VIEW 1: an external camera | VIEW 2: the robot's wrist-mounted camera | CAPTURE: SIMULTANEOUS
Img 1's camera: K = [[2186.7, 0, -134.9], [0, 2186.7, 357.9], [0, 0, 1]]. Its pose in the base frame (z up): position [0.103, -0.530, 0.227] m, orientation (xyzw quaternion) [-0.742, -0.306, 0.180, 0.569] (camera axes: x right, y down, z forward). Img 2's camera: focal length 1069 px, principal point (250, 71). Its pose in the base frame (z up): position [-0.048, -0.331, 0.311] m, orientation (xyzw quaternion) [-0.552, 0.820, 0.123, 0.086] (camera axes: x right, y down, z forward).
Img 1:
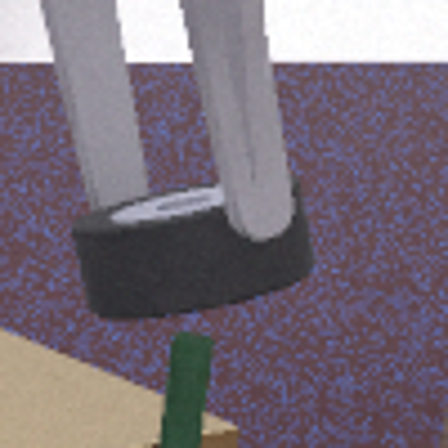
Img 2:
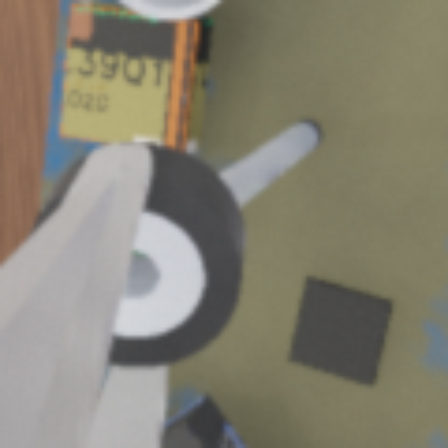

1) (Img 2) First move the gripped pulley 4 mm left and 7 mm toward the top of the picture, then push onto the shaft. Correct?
Not yet. That move goes the wrong way. Tilt the gripped pulley's back end 13° left and 13° toward the top of the picture, pivoting on its leading end. Move the gripped pulley 4 mm left and 7 mm toward the bottom of the picture. Then guide it straight on.

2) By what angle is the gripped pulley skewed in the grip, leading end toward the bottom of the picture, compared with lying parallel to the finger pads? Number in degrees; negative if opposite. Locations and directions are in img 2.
0
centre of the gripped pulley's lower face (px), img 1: (202, 290)
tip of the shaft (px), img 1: (193, 338)
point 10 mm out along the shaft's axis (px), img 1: (201, 277)
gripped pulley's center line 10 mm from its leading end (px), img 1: (189, 226)
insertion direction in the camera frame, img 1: [-0.08, 0.95, 0.29]
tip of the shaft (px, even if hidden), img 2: (142, 254)
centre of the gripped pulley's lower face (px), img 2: (144, 233)
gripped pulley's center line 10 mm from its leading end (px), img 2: (135, 262)
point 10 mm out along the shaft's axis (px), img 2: (120, 269)
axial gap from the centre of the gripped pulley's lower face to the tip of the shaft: 10 mm
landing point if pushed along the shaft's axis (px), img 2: (164, 219)
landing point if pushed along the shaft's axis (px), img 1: (193, 352)
